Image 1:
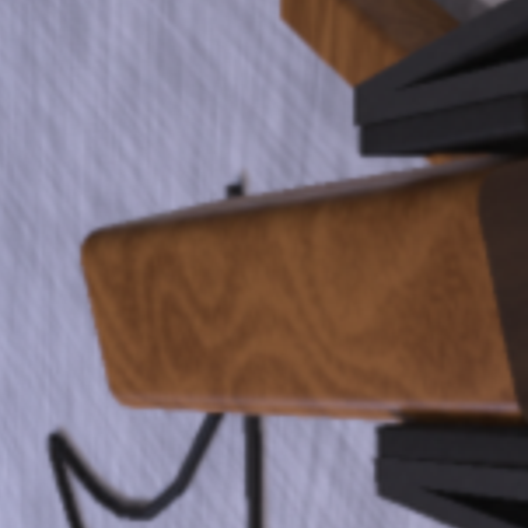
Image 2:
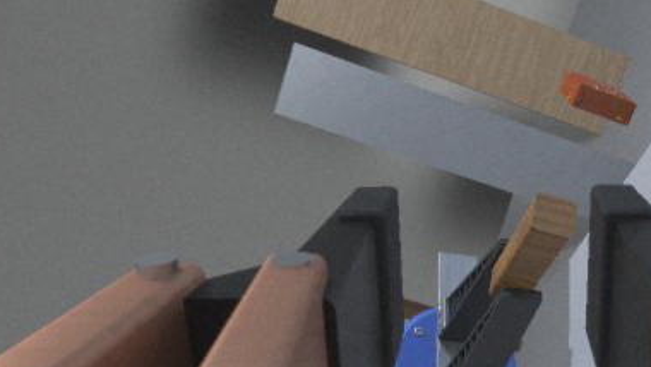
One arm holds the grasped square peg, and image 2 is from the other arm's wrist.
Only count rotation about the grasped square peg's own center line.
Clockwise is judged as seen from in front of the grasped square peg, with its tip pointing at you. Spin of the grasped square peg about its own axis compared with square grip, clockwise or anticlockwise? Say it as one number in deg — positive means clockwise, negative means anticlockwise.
10
